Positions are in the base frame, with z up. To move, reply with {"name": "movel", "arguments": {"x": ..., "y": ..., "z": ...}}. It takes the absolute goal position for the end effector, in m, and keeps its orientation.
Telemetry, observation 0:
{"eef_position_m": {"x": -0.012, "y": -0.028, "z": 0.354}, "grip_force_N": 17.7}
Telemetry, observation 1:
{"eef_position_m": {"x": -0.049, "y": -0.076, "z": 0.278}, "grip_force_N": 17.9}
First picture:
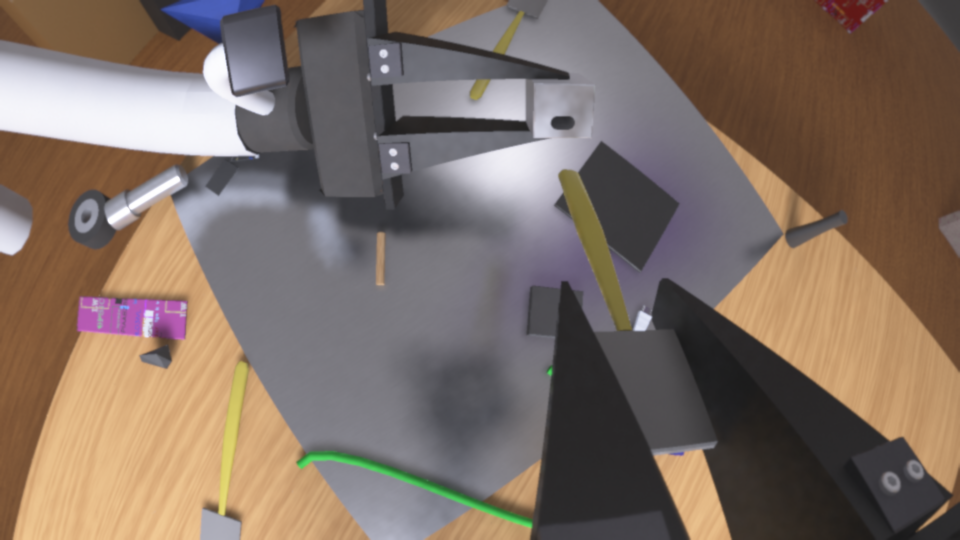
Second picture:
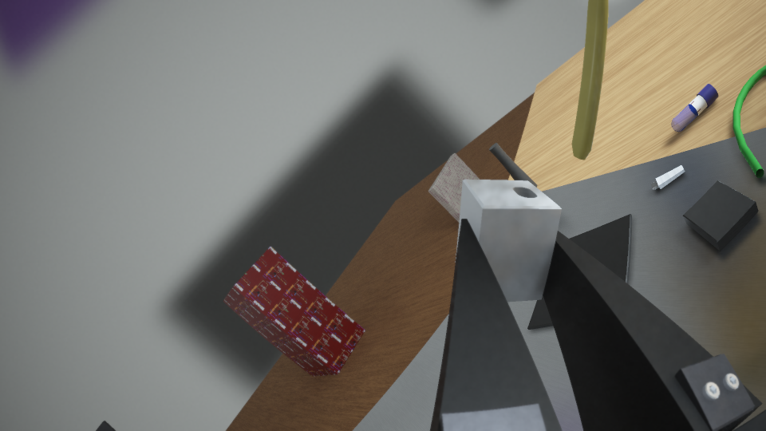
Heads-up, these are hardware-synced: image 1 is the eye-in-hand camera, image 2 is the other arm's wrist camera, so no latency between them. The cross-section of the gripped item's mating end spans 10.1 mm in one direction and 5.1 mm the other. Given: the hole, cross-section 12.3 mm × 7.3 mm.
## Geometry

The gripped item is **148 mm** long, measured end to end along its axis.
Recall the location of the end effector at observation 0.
{"x": -0.012, "y": -0.028, "z": 0.354}
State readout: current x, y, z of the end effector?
{"x": -0.049, "y": -0.076, "z": 0.278}
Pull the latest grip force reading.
17.9 N
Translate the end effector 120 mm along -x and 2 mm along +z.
{"name": "movel", "arguments": {"x": -0.169, "y": -0.076, "z": 0.280}}
